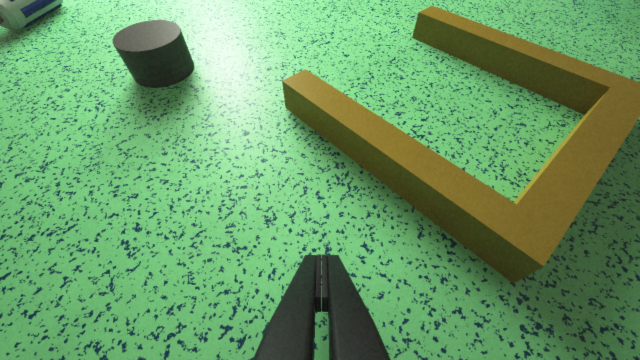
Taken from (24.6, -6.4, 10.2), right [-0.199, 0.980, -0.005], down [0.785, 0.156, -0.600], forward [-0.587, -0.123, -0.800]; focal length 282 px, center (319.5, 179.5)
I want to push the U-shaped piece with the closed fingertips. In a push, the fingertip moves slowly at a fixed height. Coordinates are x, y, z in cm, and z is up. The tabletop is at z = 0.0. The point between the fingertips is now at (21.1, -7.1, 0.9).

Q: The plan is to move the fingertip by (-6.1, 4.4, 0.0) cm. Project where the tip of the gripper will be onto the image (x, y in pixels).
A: (444, 149)

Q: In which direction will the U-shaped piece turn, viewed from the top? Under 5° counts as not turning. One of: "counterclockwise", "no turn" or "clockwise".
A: no turn
